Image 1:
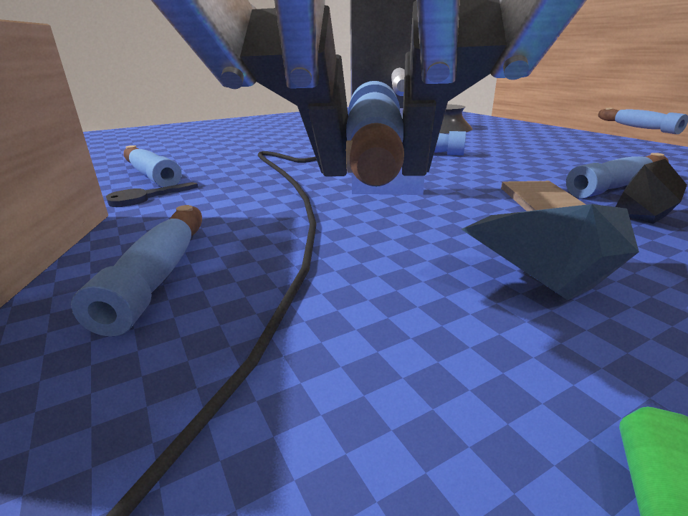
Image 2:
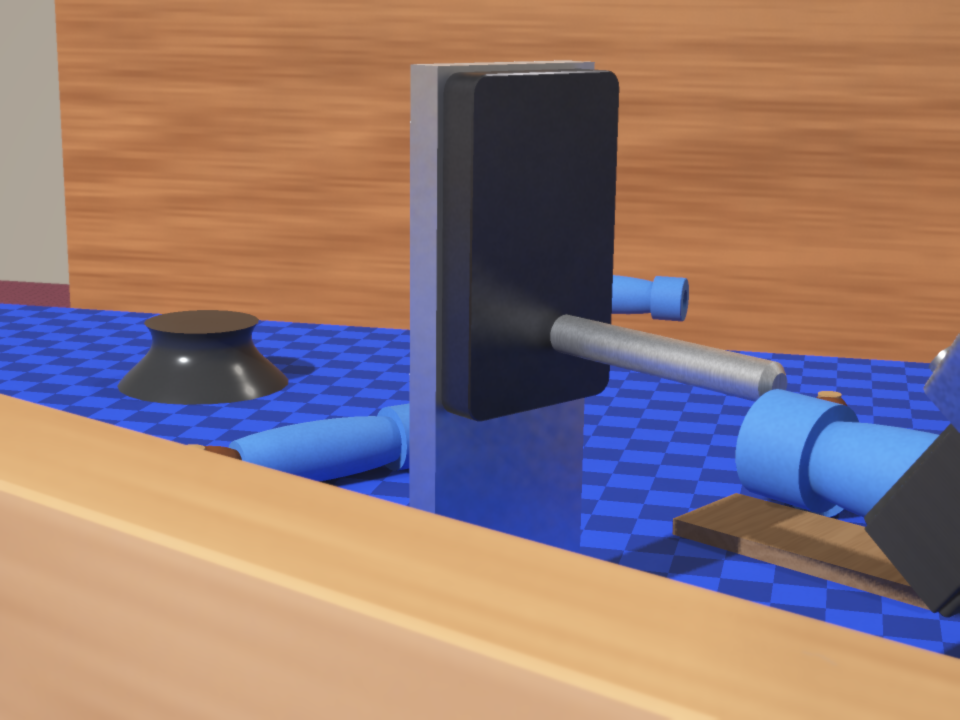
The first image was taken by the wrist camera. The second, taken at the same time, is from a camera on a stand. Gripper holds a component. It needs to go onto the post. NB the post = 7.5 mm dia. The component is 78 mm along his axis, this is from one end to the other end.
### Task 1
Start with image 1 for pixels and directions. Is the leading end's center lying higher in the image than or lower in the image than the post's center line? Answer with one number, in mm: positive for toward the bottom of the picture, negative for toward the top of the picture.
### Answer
6.8
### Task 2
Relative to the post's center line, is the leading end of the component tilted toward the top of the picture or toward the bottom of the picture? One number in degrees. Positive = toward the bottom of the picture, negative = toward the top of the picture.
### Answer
-1
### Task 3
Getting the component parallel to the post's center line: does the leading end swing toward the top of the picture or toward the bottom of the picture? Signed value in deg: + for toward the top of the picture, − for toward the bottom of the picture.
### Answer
-1
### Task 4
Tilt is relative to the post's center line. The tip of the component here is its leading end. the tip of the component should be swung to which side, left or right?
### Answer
right
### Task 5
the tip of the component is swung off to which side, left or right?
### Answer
left
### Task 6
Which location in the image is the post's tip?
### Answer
x=402, y=85
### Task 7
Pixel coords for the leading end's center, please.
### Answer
x=373, y=107
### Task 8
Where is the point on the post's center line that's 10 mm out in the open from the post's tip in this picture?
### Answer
x=403, y=88
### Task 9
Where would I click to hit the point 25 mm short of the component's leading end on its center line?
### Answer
x=374, y=119
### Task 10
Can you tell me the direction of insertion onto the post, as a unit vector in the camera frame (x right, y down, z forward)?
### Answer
[0.10, -0.46, 0.88]
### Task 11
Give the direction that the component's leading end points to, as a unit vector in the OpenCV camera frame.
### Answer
[0.06, -0.48, 0.88]
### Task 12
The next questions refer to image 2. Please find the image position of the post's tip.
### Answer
x=779, y=385
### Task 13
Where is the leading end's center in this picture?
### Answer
x=767, y=441
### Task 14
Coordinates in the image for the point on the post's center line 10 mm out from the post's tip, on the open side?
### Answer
x=828, y=396
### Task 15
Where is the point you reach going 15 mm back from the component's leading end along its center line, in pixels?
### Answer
x=846, y=463
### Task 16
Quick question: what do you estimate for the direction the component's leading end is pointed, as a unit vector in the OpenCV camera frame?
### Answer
[-0.69, -0.20, 0.70]
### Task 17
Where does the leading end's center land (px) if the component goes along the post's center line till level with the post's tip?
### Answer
x=738, y=433
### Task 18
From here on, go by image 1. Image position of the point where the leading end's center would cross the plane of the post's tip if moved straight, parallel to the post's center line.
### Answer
x=374, y=105
